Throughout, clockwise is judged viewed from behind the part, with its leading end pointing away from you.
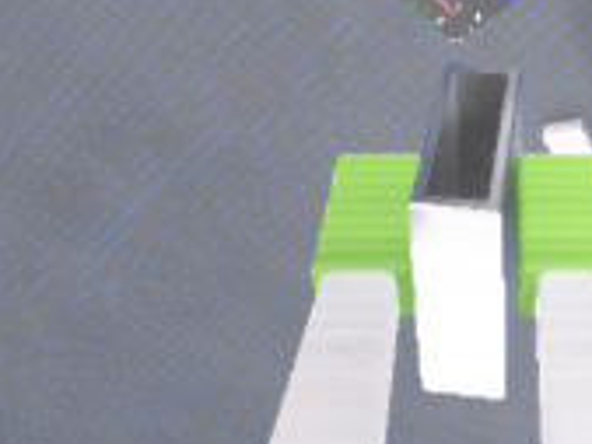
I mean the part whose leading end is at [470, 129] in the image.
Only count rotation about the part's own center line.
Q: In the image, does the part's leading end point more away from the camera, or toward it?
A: toward

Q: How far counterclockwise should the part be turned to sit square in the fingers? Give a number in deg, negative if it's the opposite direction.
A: -7

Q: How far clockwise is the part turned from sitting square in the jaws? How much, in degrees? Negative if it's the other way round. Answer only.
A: -7
